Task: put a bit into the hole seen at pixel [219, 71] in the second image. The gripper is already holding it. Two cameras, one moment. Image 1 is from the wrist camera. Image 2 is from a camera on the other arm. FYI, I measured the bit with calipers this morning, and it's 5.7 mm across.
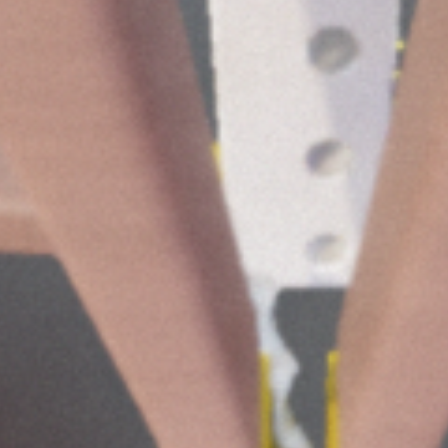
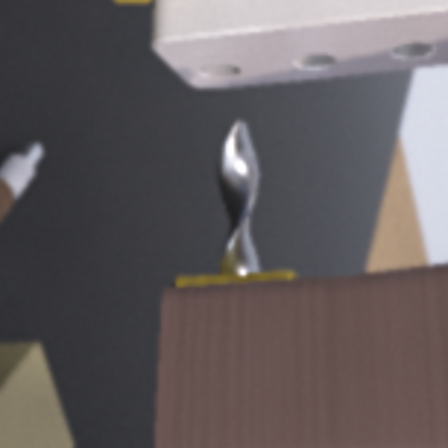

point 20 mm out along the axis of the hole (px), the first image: [329, 354]
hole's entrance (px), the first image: [327, 252]
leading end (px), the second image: [237, 125]
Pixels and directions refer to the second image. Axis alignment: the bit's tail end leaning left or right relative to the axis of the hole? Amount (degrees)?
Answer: right, 2°
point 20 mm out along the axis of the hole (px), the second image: [216, 197]
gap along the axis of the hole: 12.3 mm
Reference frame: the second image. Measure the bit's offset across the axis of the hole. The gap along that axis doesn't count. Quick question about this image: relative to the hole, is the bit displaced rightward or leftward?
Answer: It's displaced rightward.
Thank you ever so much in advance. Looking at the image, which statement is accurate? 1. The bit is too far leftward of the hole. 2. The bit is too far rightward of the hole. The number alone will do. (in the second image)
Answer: 2
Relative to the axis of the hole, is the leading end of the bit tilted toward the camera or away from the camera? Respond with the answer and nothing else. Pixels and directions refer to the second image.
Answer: toward
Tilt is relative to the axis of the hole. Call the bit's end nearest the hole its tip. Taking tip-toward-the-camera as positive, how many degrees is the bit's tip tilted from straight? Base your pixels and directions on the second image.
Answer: 9 degrees
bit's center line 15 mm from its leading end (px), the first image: [273, 363]
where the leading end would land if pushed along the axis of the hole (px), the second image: [238, 45]
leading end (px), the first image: [257, 279]
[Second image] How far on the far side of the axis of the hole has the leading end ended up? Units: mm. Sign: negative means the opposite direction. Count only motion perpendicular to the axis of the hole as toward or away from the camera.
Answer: -11.2
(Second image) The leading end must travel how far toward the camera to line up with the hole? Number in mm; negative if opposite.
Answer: -11.2
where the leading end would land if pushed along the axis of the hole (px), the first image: [258, 217]
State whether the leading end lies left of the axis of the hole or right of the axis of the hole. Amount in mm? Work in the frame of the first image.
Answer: left, 9.8 mm
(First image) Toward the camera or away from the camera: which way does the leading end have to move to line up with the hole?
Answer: away
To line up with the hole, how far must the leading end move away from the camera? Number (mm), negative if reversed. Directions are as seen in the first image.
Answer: 6.1
